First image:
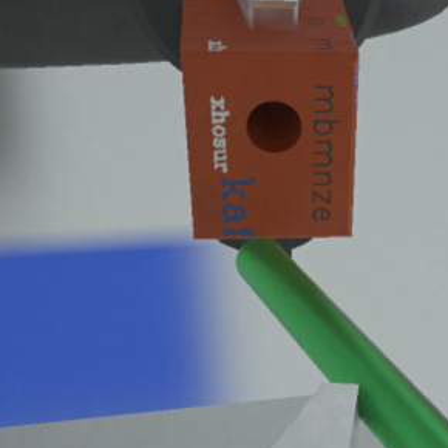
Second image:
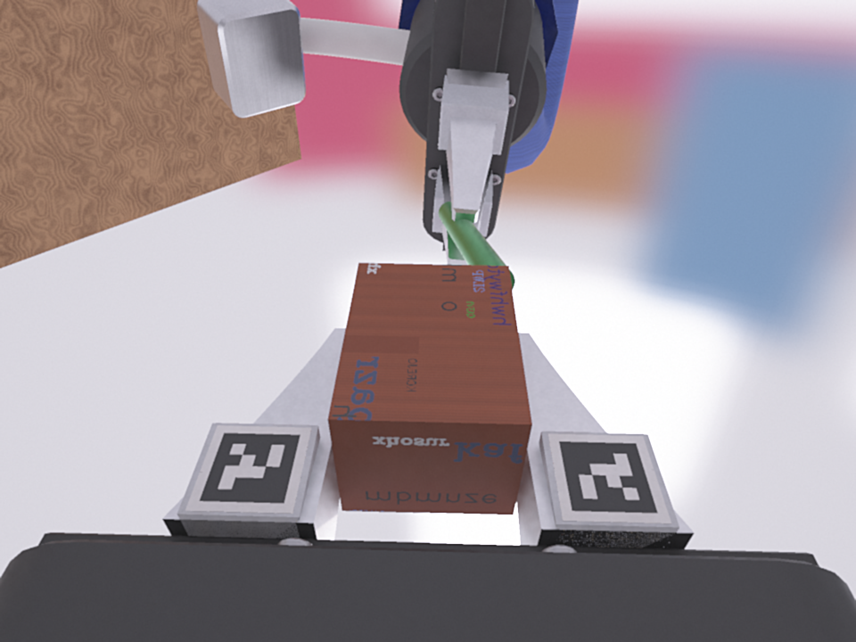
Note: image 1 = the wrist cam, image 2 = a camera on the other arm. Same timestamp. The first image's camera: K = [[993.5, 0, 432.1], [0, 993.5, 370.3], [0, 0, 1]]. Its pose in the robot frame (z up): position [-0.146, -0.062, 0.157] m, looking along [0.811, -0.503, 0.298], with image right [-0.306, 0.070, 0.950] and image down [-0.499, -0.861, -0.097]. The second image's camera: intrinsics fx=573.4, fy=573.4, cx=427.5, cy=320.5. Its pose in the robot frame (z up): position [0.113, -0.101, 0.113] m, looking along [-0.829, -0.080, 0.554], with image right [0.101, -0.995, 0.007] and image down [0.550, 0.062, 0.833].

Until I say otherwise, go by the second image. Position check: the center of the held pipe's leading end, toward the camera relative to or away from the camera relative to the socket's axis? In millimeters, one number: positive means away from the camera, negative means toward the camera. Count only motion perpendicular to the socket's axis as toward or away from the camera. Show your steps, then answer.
The second image: leading end at (498, 283), socket at (413, 309)
The first image: leading end at (259, 260), socket at (274, 127)
Let g be the gap along the axis, d the offset away from the second image's camera, and s the offset to the right in the second image
s ≈ 19.6 mm
In the second image it looks 7.4 mm out along the axis: 0.64 g - 0.76 d + 0.09 s = 7.4
In the first image it looks -4.9 mm across the axis (right is positive): 0.99 d - 0.17 s = -4.9
Solving: g = 6.9 mm, d = -1.6 mm
Answer: -1.6

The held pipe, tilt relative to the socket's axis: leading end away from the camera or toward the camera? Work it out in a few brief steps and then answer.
Leading end at (498, 283)
50 mm back along its center line: (460, 228)
If it were straight, that would be at (486, 181)
The difference has a component of 41.3 px away from the camera
At about 2.93 px/mm, that's 41.3 / 2.93 = 14.1 mm
Its tail end leans asin(14.1 / 50) = 16° that way, so its leading end points toward the camera
Answer: Toward

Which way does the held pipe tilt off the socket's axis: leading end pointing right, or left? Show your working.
Leading end at (498, 283)
50 mm back along its center line: (460, 228)
If it were straight, that would be at (486, 181)
The difference has a component of 26.7 px left
At about 3.31 px/mm, that's 26.7 / 3.31 = 8.1 mm
Its tail end leans asin(8.1 / 50) = 9° that way, so its leading end points right
Answer: Right
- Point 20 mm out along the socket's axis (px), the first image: (281, 188)
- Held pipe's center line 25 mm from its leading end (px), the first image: (318, 325)
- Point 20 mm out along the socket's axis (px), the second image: (416, 259)
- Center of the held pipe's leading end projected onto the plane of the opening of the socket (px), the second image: (501, 301)
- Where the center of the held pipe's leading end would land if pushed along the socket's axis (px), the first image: (257, 238)

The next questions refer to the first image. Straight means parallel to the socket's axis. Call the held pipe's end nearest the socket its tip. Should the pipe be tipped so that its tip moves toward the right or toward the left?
Its tip should move toward the right.

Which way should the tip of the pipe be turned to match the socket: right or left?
Right

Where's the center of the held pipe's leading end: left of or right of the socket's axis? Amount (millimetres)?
Left, 4.3 mm
